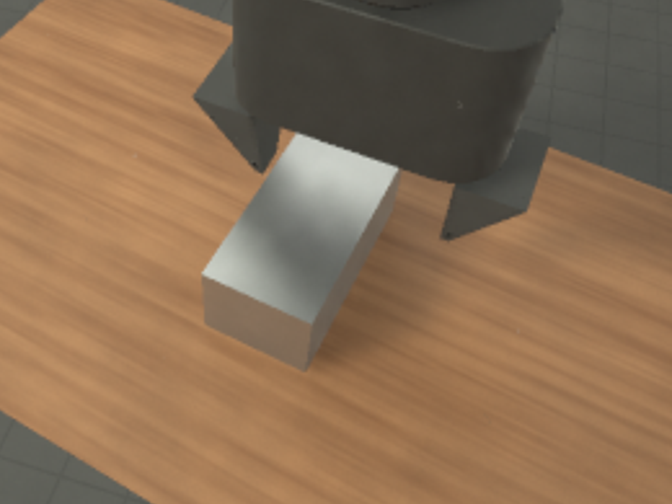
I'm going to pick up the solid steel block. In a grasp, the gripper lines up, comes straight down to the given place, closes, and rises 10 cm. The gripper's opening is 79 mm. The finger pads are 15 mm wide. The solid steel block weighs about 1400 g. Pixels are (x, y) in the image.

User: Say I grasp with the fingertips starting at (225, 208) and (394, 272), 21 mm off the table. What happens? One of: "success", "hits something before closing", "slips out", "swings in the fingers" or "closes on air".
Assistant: success
